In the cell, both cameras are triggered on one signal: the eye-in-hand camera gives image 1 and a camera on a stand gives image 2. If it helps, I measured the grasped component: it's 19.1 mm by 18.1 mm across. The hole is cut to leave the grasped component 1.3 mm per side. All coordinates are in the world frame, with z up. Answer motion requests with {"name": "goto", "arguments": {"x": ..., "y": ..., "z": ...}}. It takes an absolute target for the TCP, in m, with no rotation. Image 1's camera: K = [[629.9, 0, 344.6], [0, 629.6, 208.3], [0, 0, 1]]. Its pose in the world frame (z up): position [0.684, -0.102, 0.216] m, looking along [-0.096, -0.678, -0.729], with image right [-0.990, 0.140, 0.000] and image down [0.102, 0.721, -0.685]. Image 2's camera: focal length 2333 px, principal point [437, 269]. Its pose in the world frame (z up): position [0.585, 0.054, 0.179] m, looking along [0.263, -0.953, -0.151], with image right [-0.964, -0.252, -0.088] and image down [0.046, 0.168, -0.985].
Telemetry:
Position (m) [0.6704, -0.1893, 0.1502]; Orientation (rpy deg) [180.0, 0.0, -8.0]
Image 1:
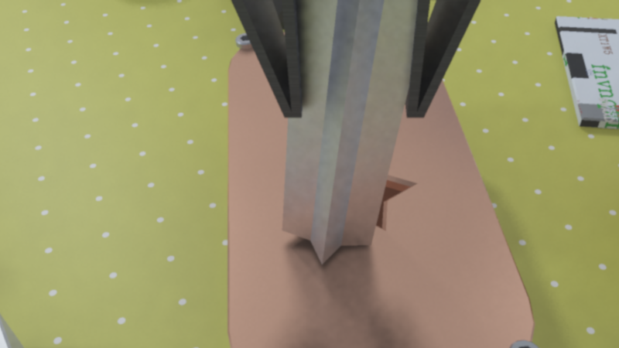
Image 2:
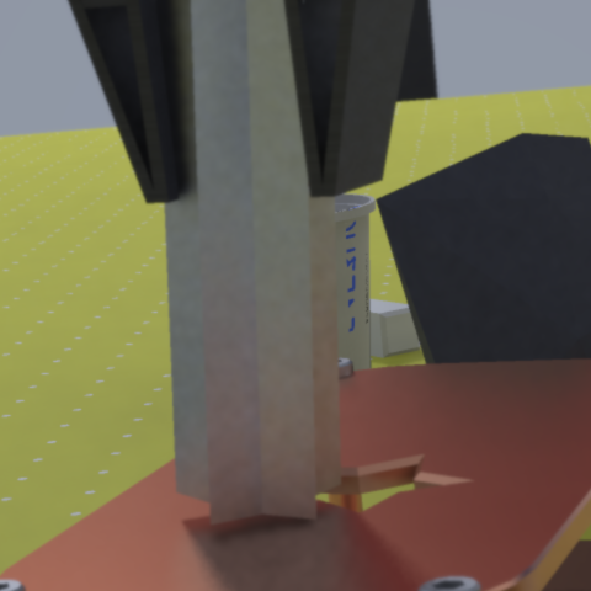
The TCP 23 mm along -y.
{"name": "goto", "arguments": {"x": 0.6704, "y": -0.2123, "z": 0.1502}}

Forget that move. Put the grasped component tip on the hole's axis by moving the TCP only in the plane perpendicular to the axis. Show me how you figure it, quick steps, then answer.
Now at [0.6704, -0.1893, 0.1502]
Move by [-0.0080, -0.0120, 0.0000]
x: 0.6704 - 0.0080 = 0.6624
y: -0.1893 - 0.0120 = -0.2013
z: 0.1502 + 0.0000 = 0.1502
Answer: {"name": "goto", "arguments": {"x": 0.6624, "y": -0.2013, "z": 0.1502}}
